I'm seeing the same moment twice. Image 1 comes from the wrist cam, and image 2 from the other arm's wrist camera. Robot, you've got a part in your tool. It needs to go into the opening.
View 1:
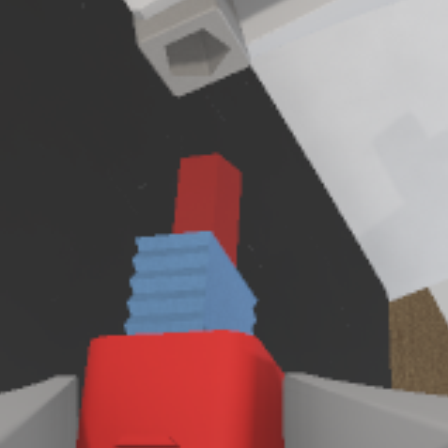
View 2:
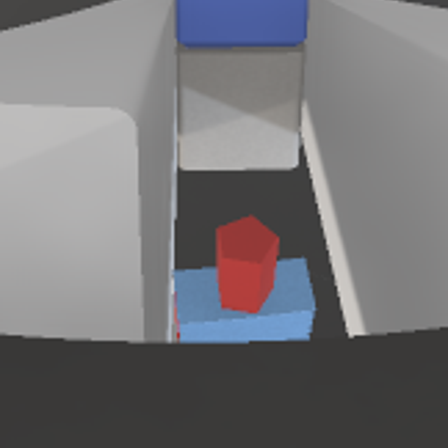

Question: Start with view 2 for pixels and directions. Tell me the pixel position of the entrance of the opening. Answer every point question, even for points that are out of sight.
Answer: (236, 138)
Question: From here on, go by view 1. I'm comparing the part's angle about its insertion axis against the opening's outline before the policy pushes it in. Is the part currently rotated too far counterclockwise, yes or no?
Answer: No.
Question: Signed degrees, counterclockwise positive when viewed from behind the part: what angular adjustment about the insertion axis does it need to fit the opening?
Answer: +5
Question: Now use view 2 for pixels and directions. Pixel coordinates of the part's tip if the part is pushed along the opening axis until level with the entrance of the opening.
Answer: (250, 126)
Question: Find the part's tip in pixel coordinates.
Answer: (246, 239)
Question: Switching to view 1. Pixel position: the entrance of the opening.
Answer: (196, 55)
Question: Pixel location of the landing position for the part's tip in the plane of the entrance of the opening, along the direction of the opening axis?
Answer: (186, 69)
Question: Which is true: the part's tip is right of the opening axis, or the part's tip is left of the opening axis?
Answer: Left
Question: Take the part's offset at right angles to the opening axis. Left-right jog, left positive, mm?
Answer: -2.4 mm
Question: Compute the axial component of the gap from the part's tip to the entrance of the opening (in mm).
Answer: 25.4
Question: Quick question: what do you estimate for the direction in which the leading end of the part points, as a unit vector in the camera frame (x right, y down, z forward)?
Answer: [0.09, -0.85, 0.52]
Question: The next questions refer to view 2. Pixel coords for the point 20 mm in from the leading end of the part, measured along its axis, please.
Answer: (243, 291)
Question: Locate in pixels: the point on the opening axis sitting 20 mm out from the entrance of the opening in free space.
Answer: (233, 230)
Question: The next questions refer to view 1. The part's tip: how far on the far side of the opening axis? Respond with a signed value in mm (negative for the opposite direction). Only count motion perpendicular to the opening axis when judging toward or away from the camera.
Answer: 3.2
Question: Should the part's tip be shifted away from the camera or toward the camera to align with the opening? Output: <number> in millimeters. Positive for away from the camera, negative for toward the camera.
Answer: -3.2
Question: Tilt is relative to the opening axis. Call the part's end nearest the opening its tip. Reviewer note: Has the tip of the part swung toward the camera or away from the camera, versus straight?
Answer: The tip has swung 5° toward the camera.
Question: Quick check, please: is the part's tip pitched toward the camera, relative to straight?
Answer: Yes
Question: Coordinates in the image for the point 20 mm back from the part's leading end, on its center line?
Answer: (199, 273)
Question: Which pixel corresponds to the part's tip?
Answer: (208, 169)
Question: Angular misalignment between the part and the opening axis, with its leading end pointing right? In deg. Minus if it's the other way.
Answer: 14
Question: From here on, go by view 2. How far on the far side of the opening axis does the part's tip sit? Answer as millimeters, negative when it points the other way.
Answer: 3.3
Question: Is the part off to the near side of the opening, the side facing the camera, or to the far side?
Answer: far
